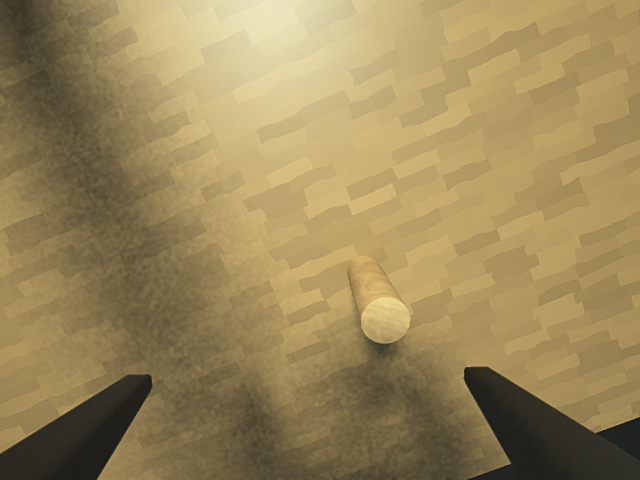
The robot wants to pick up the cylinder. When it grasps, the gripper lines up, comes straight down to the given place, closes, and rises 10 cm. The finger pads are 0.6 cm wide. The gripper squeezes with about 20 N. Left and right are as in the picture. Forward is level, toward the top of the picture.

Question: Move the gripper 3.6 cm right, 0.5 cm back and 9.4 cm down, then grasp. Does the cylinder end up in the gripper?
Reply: Yes

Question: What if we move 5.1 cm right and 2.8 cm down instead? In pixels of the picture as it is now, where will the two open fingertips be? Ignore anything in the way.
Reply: [320, 337] and [569, 331]

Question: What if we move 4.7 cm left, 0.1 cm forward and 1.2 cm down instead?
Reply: [24, 358] and [309, 352]

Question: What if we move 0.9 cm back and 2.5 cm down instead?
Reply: [182, 365] and [436, 359]

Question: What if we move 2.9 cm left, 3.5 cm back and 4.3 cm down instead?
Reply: [134, 397] and [352, 391]
